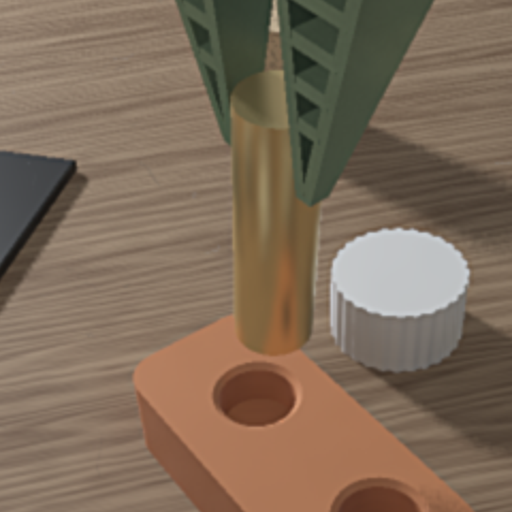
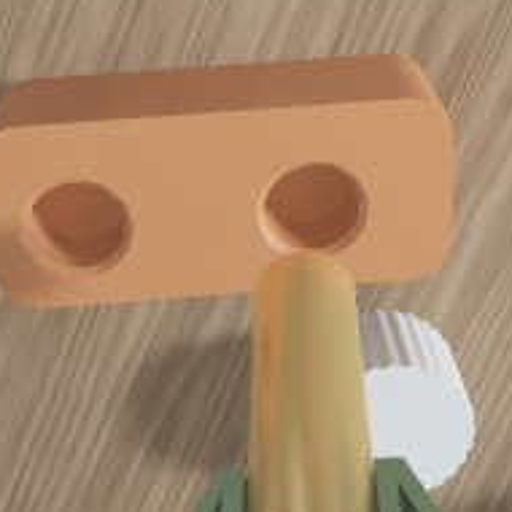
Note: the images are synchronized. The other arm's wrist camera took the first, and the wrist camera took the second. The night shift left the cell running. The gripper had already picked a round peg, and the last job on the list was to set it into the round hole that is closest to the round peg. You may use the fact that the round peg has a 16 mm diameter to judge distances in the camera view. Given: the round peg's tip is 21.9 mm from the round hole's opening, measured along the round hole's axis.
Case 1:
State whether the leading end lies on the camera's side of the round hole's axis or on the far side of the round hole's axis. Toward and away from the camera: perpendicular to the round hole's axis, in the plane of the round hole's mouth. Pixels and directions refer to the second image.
far side
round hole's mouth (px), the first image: (257, 393)
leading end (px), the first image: (273, 326)
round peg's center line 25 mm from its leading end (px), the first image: (275, 235)
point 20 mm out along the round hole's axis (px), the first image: (252, 327)
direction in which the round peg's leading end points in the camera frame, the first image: [0.03, 0.64, 0.77]
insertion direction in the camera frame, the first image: [0.08, 0.69, 0.72]
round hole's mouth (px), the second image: (312, 211)
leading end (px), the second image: (304, 294)
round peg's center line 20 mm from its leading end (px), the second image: (307, 374)
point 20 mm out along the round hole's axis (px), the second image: (327, 272)
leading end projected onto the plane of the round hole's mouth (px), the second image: (291, 225)
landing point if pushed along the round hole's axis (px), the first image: (276, 398)
